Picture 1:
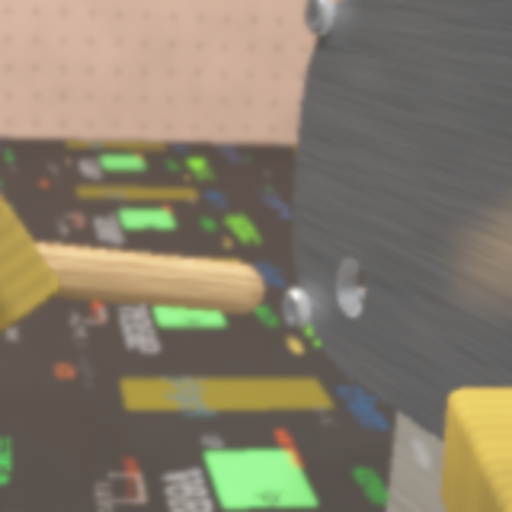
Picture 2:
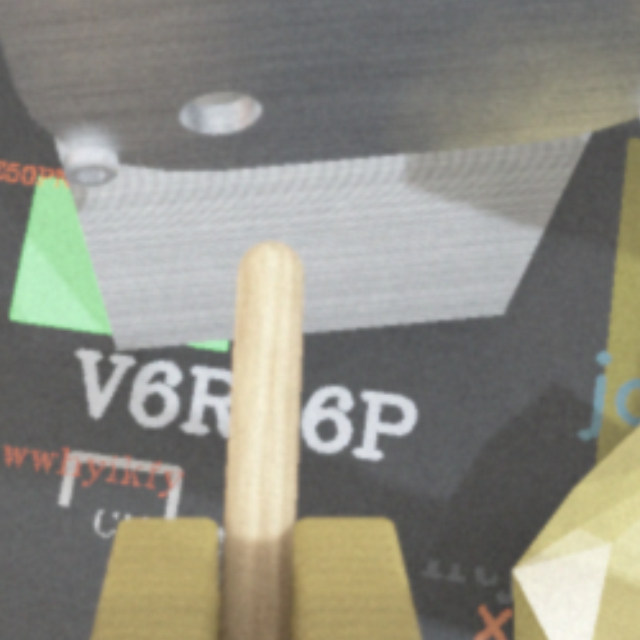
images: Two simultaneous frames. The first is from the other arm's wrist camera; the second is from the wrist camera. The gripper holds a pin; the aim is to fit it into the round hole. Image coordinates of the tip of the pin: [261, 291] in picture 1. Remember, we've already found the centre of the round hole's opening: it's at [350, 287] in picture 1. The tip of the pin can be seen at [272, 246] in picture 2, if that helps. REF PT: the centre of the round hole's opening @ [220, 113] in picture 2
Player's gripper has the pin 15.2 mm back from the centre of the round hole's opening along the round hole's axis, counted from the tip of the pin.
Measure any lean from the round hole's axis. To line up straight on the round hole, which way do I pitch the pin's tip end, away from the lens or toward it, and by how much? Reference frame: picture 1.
Away from the lens, 6°
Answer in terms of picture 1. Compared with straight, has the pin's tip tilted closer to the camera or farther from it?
Closer to the camera.
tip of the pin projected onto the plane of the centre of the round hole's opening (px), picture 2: [256, 103]
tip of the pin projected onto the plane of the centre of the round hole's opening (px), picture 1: [364, 284]
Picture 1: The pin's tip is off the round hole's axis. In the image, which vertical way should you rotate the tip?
Up
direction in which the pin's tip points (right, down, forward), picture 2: [0.04, -0.94, 0.34]
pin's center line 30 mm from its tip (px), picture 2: [258, 541]
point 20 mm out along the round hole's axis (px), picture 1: [216, 296]
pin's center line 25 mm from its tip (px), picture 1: [70, 272]
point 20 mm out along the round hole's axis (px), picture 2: [239, 301]
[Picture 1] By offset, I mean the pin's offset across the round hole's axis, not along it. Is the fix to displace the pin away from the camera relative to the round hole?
Yes
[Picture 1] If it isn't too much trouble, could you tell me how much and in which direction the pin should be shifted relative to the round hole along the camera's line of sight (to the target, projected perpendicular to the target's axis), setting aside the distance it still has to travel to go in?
4 mm away from the camera
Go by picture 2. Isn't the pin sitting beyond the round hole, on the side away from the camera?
No
